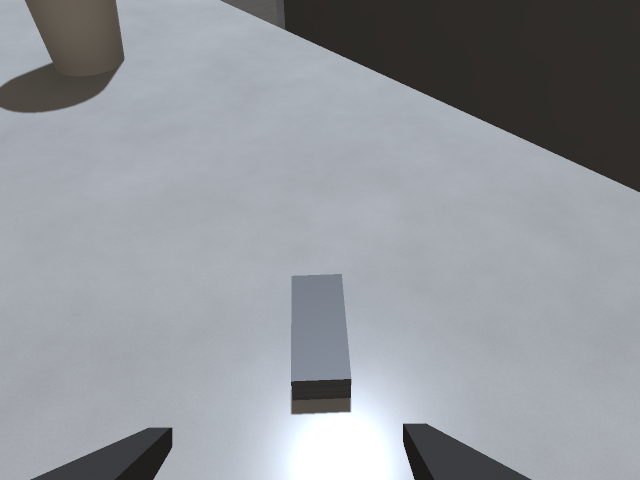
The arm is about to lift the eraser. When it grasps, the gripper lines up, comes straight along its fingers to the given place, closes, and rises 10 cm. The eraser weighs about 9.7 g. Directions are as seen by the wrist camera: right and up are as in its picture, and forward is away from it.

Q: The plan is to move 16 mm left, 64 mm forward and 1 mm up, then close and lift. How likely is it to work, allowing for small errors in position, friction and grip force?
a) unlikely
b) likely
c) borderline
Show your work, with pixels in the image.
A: Open fingertips: [174, 372] and [331, 369]
Their height above the table: 8 mm
Way in: a finger hits the eraser at [331, 379].
Answer: a

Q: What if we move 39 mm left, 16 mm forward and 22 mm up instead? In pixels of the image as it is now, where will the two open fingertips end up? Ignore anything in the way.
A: [44, 335] and [249, 331]
